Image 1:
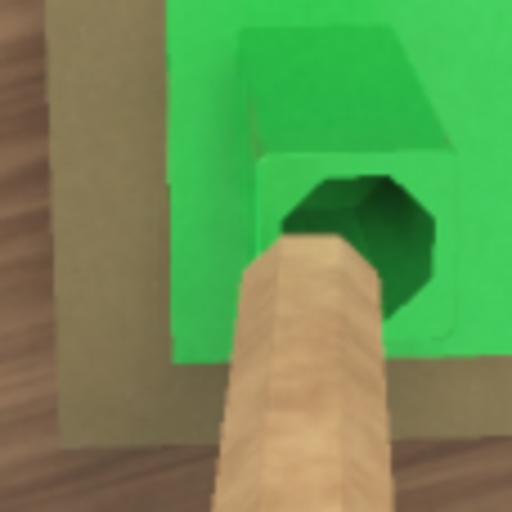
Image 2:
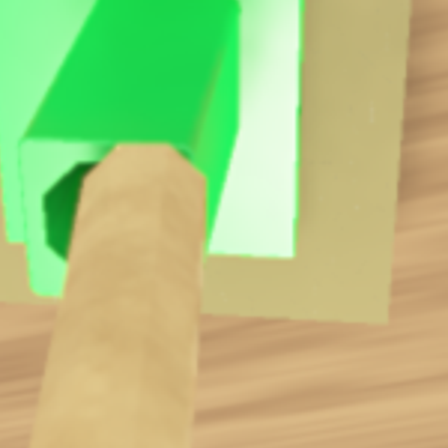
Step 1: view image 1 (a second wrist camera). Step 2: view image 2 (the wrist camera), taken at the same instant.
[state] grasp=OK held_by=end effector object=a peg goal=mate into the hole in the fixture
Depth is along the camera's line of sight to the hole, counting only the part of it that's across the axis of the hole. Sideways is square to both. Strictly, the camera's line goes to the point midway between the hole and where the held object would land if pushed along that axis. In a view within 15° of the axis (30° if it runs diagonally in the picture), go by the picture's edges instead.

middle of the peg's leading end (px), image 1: (310, 299)
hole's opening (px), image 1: (357, 249)
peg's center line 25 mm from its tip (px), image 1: (308, 379)
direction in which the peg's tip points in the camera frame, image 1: [0.04, -0.25, 0.97]
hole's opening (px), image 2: (108, 224)
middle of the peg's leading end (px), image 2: (146, 200)
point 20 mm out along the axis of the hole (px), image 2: (82, 293)
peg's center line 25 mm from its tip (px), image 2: (133, 294)
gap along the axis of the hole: 3 mm
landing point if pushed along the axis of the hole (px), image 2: (149, 191)
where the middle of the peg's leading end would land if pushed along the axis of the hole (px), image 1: (308, 291)

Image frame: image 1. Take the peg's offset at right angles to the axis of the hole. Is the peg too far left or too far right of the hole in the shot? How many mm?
Left, 7 mm

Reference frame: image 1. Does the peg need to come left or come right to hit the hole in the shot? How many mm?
Right, 7 mm

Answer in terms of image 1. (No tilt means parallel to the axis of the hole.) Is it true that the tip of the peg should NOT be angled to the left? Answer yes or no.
no

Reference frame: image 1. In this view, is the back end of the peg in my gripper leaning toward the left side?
Yes

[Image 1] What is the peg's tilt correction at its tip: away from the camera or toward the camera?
The tip needs 3° toward the camera.

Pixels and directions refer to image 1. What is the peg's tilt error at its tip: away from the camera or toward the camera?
The tip is off by 3° away from the camera.

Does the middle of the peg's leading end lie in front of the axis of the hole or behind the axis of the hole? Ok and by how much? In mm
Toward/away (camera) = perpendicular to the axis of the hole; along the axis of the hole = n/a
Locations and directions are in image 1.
4 mm behind

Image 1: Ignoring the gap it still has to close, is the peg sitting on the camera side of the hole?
No
